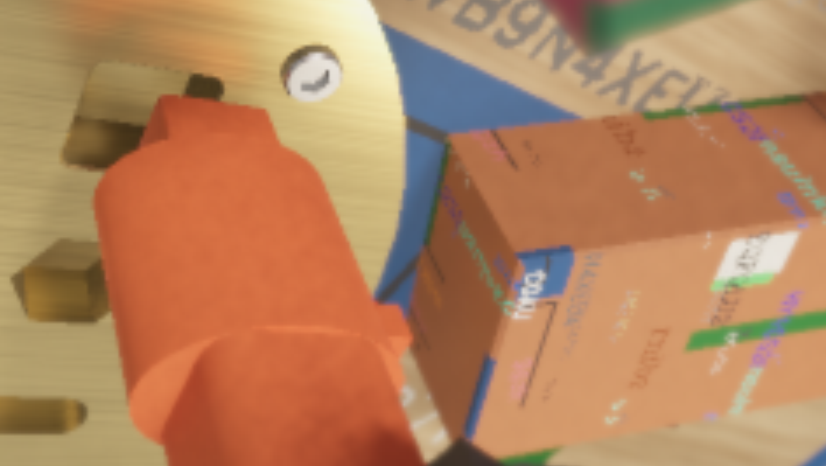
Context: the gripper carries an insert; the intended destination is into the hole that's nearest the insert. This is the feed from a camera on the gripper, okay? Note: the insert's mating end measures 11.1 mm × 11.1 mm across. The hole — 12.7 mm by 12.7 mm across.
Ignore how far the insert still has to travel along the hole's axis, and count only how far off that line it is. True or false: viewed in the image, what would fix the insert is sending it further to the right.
False

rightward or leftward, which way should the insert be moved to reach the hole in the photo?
leftward

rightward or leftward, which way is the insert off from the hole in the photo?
rightward

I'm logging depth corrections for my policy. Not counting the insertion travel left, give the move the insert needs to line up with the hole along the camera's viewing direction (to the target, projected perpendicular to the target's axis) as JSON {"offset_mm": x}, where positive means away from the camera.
{"offset_mm": -3}

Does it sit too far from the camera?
Yes.

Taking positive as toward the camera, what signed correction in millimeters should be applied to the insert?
+3 mm
